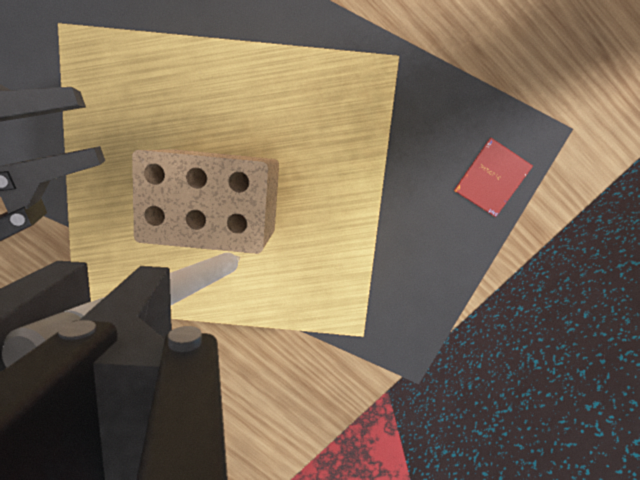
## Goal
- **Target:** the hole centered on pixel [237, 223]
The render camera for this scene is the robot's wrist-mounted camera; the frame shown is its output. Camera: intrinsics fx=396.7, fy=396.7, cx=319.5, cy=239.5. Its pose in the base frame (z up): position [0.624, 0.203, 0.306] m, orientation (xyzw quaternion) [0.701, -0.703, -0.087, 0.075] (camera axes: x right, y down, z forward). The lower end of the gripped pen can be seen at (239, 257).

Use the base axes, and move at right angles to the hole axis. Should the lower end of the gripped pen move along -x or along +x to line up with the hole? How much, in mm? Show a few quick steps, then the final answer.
Move right ≈ -3.6 mm, along [0.00, -1.00, 0.00]
Move down in the image ≈ -12.8 mm, along [-1.00, 0.00, 0.00]
x: -3.6 × 0.0 + -12.8 × -1.0 = 12.8 mm
Answer: +x, 12.8 mm
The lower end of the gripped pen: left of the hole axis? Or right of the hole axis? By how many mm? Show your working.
Leading end at (239, 257), hole at (237, 223)
Gap along the axis ≈ 13.5 mm
Pushed straight in, it lands at (245, 249)
Its miss has a component of 7.5 px right
Scale that way ≈ 2.11 px/mm
Offset = 7.5 / 2.11 = 3.6 mm
Answer: right, 3.6 mm
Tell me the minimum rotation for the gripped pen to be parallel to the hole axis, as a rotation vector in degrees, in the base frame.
[5, -8, 0]
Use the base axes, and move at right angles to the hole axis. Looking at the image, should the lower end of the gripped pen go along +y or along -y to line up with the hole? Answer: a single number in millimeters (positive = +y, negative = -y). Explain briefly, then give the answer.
Move right ≈ -3.6 mm, along [0.00, -1.00, 0.00]
Move down in the image ≈ -12.8 mm, along [-1.00, 0.00, 0.00]
y: -3.6 × -1.0 + -12.8 × 0.0 = 3.6 mm
Answer: 3.6
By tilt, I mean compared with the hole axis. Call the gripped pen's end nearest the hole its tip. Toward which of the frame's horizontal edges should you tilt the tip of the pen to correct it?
Toward the top edge
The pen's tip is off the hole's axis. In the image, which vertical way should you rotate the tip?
Up
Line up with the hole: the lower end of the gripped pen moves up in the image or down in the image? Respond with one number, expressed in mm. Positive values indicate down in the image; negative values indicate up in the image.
-12.8
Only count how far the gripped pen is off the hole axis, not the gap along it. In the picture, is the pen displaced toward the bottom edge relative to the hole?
Yes
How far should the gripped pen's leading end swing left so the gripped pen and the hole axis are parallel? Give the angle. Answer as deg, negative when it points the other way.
5
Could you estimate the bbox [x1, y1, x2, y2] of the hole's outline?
[226, 213, 247, 233]
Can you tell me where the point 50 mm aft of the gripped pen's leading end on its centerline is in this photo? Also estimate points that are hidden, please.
(191, 279)
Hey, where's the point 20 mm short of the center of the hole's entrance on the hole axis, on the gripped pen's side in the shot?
(226, 232)
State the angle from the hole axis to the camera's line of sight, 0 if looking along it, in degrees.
17°
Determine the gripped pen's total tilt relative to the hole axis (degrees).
9°
